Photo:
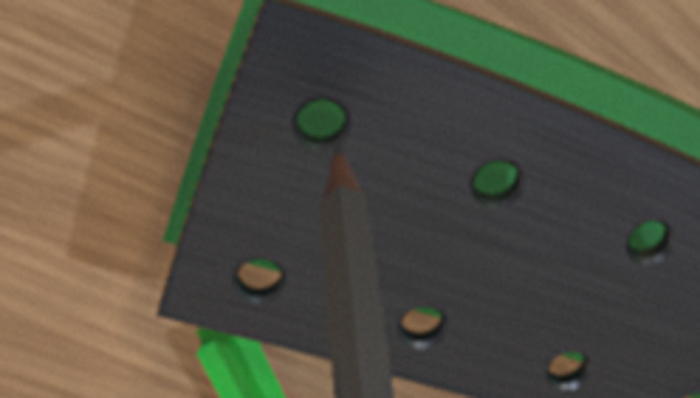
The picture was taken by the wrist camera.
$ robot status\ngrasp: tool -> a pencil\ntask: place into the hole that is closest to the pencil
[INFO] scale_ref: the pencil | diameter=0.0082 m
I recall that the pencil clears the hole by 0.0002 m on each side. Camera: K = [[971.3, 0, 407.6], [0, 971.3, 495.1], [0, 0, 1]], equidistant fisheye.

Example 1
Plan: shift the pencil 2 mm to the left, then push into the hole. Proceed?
No. Tilt the pencil's tail end 6° nearer to the camera, pivoting on its leading end. Then make that move, and push it straight in.
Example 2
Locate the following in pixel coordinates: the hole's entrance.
(321, 124)
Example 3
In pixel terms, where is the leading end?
(337, 145)
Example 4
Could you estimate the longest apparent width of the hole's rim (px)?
49
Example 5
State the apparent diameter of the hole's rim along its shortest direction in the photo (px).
44
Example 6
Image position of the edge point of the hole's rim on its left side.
(297, 127)
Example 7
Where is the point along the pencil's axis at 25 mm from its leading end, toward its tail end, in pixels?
(346, 230)
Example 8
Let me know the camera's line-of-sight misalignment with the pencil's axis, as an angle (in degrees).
31
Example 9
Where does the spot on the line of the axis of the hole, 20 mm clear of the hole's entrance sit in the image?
(325, 173)
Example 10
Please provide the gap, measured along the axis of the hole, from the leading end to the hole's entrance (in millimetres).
10
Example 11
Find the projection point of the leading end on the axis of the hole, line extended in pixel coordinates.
(323, 146)
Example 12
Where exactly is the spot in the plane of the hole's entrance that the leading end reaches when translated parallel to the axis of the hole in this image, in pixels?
(334, 123)
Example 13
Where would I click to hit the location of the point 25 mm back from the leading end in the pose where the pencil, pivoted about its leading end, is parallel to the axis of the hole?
(345, 214)
